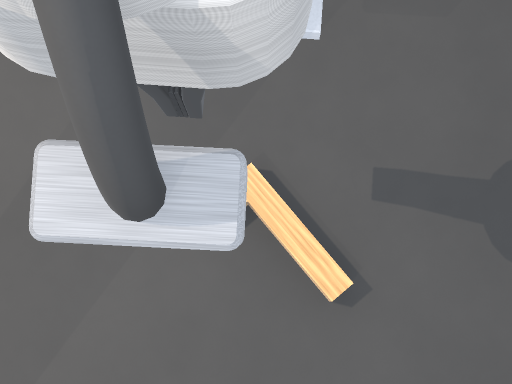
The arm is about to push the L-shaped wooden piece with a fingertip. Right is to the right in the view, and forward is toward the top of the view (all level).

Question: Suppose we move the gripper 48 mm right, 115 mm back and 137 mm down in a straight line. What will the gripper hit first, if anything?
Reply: The table
